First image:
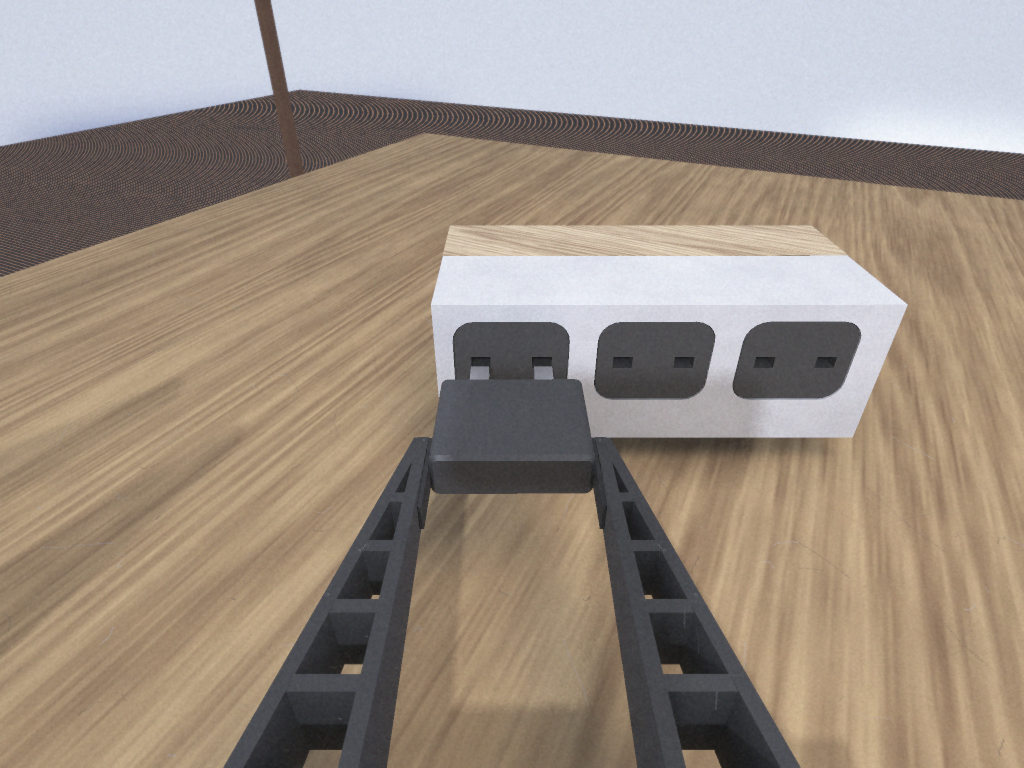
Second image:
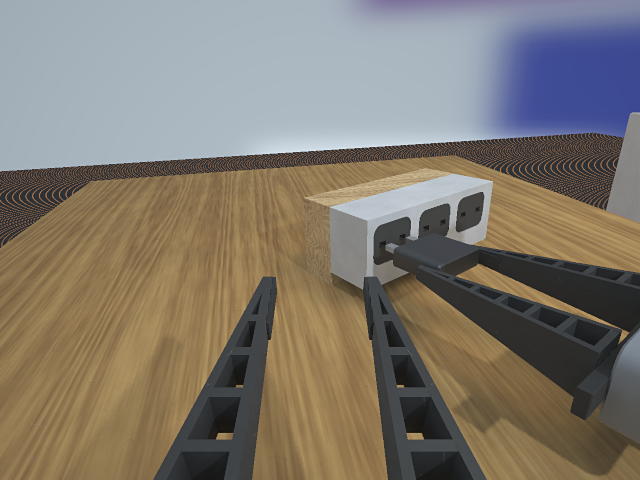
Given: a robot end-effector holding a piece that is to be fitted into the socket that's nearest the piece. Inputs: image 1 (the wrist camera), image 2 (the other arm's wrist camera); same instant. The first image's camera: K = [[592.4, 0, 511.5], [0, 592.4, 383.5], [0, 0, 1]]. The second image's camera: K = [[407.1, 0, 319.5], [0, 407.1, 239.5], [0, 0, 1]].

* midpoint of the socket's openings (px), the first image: (511, 362)
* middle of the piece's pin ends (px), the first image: (511, 370)
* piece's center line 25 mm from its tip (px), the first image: (511, 413)
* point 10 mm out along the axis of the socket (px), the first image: (511, 378)
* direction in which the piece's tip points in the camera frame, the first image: [0.00, -0.56, 0.83]
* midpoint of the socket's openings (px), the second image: (392, 240)
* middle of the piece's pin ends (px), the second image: (397, 242)
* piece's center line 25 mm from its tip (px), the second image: (424, 252)
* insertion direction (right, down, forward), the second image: [-0.61, -0.28, 0.74]
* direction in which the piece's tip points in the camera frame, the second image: [-0.61, -0.28, 0.74]
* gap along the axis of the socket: 5.3 mm
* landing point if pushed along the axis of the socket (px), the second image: (392, 240)
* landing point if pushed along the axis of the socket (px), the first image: (511, 362)
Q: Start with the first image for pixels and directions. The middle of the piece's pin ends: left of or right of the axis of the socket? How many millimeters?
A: 0.1 mm right
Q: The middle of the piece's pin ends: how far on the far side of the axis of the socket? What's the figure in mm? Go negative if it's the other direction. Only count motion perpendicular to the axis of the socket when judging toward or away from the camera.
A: -0.1
